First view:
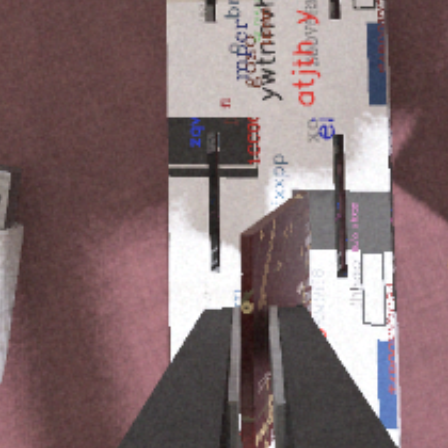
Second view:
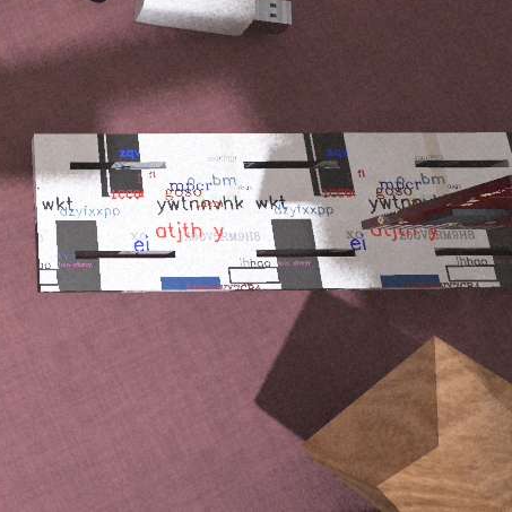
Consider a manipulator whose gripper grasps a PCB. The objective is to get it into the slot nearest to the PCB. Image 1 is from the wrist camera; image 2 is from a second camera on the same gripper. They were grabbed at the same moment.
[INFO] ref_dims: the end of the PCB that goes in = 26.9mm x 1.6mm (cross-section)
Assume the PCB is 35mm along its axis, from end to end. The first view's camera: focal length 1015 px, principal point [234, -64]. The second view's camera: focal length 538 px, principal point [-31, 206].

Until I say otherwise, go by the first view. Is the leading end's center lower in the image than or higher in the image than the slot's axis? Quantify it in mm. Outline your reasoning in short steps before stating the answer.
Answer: Leading end at [305, 282], slot at [340, 205]
Gap along the axis ≈ 44.4 mm
Pushed straight in, it lands at [351, 228]
Its miss has a component of 21.9 px toward the bottom of the picture
Scale that way ≈ 5.28 px/mm
Offset = 21.9 / 5.28 = 4.1 mm
Final answer: 4.1 mm lower

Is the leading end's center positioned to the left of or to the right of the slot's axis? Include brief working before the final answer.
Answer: Leading end at [305, 282], slot at [340, 205]
Gap along the axis ≈ 44.4 mm
Pushed straight in, it lands at [351, 228]
Its miss has a component of 11.2 px to the right
Scale that way ≈ 5.13 px/mm
Offset = 11.2 / 5.13 = 2.2 mm
Final answer: right
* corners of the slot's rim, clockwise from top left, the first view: [332, 134], [343, 134], [347, 278], [336, 278]
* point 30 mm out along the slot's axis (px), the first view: [310, 235]
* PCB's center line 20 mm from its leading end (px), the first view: [275, 317]
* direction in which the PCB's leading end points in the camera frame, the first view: [0.27, 0.09, 0.96]
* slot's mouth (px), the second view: [306, 252]
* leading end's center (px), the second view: [429, 225]
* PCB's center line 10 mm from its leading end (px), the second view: [477, 213]
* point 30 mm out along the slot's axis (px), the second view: [391, 230]
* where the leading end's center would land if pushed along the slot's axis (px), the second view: [292, 260]

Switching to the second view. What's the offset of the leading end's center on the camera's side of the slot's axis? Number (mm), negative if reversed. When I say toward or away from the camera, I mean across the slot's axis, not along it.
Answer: 4.6

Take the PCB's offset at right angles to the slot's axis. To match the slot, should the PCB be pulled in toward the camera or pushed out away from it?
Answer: Pushed out
